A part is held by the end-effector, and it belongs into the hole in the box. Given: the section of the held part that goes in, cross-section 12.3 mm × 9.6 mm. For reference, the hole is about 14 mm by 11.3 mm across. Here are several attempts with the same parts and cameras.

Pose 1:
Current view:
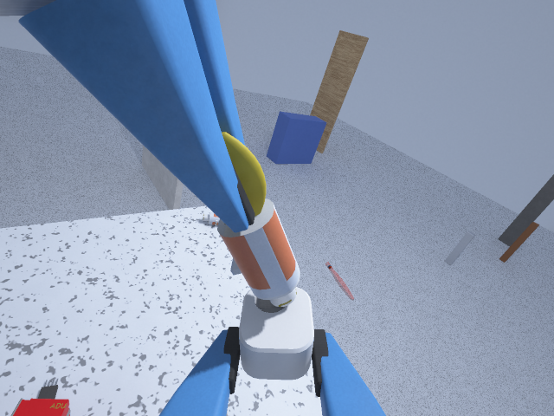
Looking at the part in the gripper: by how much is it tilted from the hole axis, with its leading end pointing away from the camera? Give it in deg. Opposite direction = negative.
4
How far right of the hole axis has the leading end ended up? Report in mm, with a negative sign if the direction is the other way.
5.2
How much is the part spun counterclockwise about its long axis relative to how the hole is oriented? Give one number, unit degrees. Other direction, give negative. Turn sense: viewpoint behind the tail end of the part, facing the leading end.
0
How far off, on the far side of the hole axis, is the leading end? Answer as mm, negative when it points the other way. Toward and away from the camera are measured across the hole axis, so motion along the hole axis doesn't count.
0.3
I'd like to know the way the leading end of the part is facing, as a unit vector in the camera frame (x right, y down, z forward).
[0.31, 0.78, 0.54]
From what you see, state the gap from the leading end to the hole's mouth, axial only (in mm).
2.3 mm

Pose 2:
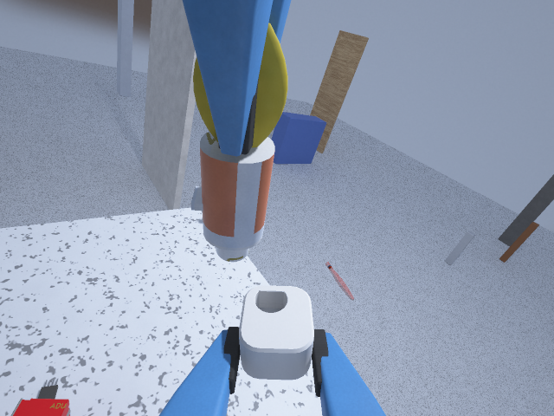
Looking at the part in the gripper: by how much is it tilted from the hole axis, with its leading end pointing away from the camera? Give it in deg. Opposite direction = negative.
9
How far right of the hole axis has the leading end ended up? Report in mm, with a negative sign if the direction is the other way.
-14.5
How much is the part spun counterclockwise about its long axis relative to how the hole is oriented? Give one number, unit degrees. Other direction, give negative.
5
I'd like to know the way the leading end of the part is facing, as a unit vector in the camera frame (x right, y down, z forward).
[-0.13, 0.77, 0.63]
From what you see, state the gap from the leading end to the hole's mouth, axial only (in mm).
27.7 mm

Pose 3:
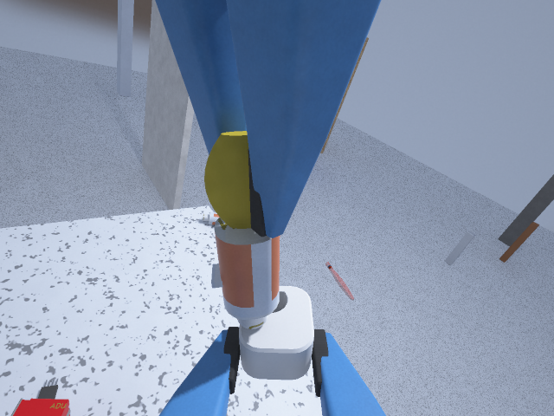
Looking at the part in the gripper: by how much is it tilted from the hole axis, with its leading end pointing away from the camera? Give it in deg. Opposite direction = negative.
0
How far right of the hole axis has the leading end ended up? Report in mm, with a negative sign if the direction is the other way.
-7.6
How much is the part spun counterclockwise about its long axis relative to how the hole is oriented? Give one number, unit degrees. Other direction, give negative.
9
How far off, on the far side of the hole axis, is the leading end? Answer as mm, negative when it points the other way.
-9.6
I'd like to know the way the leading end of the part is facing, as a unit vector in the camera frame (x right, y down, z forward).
[-0.01, 0.86, 0.51]
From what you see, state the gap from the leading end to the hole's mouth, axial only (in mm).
1.5 mm

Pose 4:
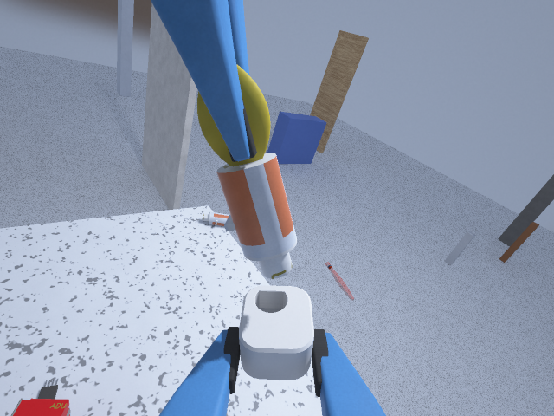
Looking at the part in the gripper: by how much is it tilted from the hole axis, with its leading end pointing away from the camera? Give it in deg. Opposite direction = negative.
-10
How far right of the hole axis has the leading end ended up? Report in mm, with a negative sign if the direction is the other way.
2.4
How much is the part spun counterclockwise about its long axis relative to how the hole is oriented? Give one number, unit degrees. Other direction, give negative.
0
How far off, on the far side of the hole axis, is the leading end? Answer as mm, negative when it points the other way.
-1.4
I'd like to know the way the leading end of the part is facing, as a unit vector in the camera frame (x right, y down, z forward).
[0.24, 0.91, 0.35]
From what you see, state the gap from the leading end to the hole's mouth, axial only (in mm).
18.1 mm

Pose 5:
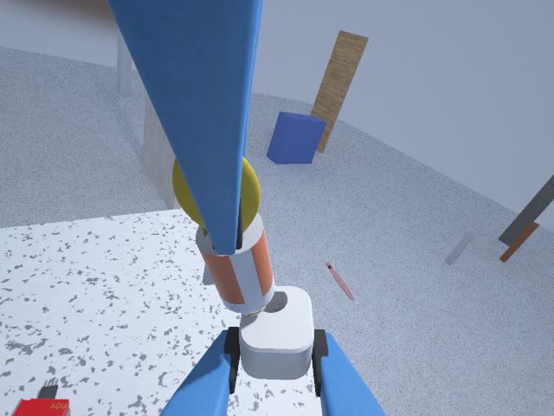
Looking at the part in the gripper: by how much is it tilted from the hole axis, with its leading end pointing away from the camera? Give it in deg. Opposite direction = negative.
11
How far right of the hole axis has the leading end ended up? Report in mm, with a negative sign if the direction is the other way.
-7.8
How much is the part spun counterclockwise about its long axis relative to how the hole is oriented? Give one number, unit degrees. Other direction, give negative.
4
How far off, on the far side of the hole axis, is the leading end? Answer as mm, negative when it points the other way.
-4.5
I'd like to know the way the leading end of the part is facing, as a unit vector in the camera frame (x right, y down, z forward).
[0.10, 0.73, 0.67]
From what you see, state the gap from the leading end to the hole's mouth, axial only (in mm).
3.4 mm
